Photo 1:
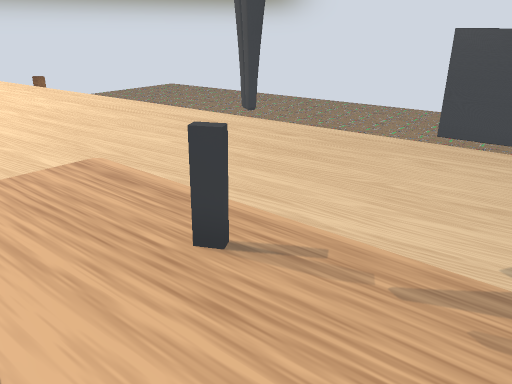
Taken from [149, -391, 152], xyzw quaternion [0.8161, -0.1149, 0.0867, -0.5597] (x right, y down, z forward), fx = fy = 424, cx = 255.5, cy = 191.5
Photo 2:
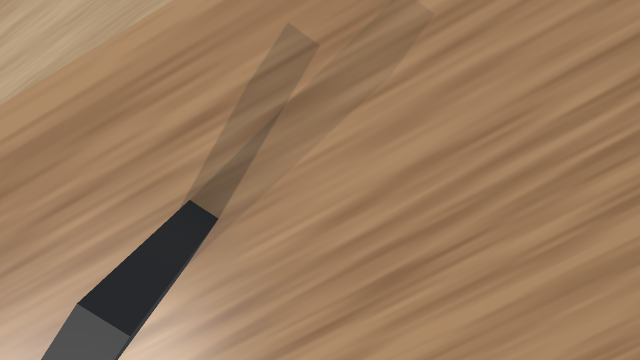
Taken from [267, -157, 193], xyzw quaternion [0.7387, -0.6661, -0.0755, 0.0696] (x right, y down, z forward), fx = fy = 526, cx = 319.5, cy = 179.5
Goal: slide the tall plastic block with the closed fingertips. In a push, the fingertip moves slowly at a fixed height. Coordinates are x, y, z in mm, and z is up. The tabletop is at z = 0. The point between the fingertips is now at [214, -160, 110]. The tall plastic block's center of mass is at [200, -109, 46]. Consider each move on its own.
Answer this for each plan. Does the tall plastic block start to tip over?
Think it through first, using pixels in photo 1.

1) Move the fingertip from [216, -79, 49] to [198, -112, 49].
Center of mass: [209, 187]
Path: [222, 168] to [207, 183]
The push is 49 mm up, and the edge of the base is 7 mm past the center of mass.
Tipping takes table friction over about 0.1, and most tables have more.
Answer: Yes.

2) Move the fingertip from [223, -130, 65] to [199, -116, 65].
Center of mass: [209, 187]
Path: [249, 167] to [209, 164]
The push is 65 mm up, and the edge of the base is 13 mm past the center of mass.
Tipping takes table friction over about 0.2, and most tables have more.
Answer: Yes.
